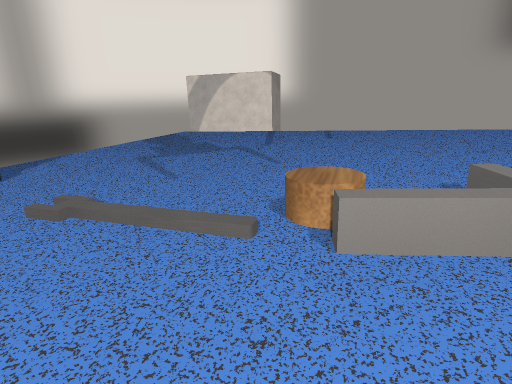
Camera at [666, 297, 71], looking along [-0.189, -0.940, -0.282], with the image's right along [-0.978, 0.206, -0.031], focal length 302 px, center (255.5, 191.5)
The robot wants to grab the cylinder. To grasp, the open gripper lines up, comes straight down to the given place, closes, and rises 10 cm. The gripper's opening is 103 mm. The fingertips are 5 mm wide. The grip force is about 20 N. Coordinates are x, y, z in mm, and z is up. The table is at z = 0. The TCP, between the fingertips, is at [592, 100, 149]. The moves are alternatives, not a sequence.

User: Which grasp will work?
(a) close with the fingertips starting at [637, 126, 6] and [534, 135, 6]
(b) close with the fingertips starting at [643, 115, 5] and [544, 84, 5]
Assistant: (a)
